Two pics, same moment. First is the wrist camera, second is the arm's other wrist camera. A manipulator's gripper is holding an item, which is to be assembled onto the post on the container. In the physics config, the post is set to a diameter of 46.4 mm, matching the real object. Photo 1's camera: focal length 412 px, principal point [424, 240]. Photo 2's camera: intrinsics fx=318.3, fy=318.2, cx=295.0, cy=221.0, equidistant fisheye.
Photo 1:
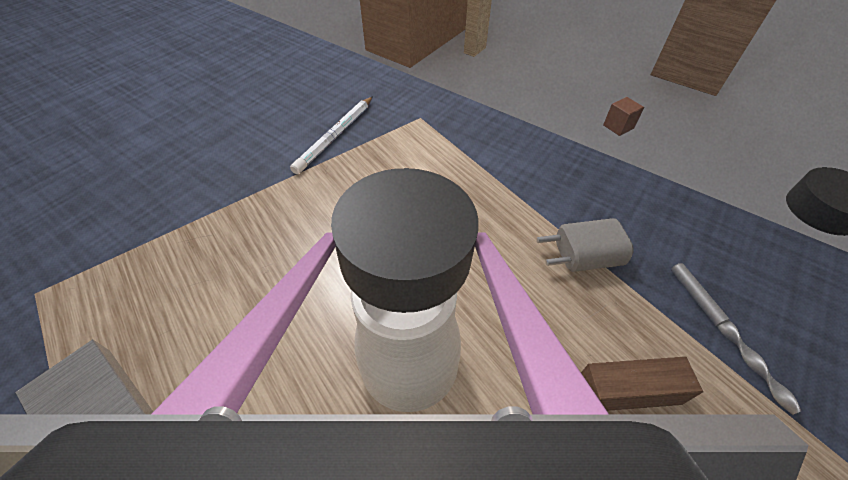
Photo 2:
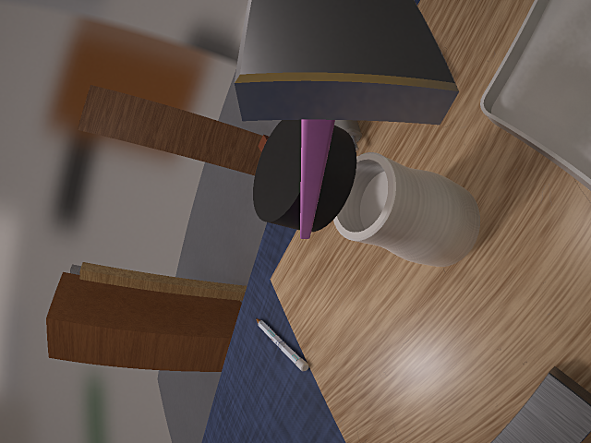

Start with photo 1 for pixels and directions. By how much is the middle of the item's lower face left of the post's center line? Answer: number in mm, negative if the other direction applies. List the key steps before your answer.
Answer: Leading end at [405, 254], post at [403, 289]
Gap along the axis ≈ 25.6 mm
Pushed straight on, it lands at [407, 289]
Its miss has a component of 3.8 px right
Scale that way ≈ 2.31 px/mm
Offset = 3.8 / 2.31 = 1.6 mm
Answer: -1.6
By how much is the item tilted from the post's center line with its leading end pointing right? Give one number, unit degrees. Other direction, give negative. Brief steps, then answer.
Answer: Leading end at [405, 254]
20 mm back along its center line: [405, 220]
If it were straight, that would be at [403, 220]
The difference has a component of 1.8 px right
At about 2.89 px/mm, that's 1.8 / 2.89 = 0.6 mm
Its rear end leans asin(0.6 / 20) = 2° that way, so its leading end points left
Answer: -2
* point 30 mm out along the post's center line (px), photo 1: [400, 247]
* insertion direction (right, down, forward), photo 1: [0.00, 0.62, 0.79]
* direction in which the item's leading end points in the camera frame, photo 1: [-0.03, 0.62, 0.79]
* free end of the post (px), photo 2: [359, 195]
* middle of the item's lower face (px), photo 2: [319, 178]
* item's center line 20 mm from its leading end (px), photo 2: [282, 165]
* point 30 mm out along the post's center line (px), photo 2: [311, 179]
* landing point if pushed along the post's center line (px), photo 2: [359, 192]
